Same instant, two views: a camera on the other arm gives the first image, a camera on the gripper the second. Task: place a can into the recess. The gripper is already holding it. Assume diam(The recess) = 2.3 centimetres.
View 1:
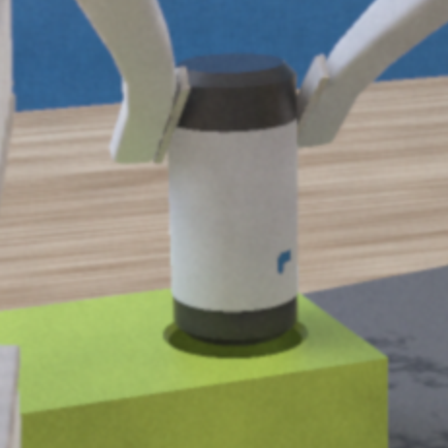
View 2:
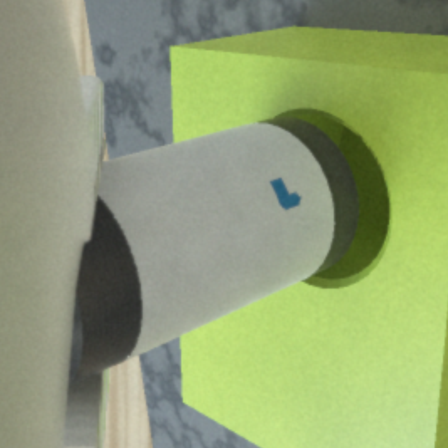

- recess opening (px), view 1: [235, 333]
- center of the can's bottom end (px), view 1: [235, 328]
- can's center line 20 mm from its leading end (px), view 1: [233, 217]
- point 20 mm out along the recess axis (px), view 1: [232, 221]
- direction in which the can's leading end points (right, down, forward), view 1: [0.04, 0.96, 0.27]
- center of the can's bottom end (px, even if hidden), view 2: [301, 192]
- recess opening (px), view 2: [311, 200]
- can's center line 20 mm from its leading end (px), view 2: [194, 230]
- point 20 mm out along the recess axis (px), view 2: [205, 239]
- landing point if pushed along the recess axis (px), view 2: [301, 192]
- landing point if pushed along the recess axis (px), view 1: [235, 329]
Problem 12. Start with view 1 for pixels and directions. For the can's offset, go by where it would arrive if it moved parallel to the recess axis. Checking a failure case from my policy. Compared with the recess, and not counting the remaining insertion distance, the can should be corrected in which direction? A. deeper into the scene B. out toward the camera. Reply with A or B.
B
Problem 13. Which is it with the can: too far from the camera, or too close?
Too far from the camera, 1.9 mm.
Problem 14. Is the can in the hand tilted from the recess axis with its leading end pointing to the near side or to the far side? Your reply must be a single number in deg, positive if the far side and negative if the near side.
0
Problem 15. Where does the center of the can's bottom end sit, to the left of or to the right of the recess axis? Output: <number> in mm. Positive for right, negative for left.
0.1
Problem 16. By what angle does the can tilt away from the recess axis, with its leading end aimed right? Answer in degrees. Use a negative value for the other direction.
0
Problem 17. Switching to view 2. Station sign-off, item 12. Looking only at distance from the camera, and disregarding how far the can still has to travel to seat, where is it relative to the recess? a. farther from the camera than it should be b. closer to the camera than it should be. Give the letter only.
a
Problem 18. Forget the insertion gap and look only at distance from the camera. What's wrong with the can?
Too far from the camera.
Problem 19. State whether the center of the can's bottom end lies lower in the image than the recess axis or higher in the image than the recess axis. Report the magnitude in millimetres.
1.5 mm higher
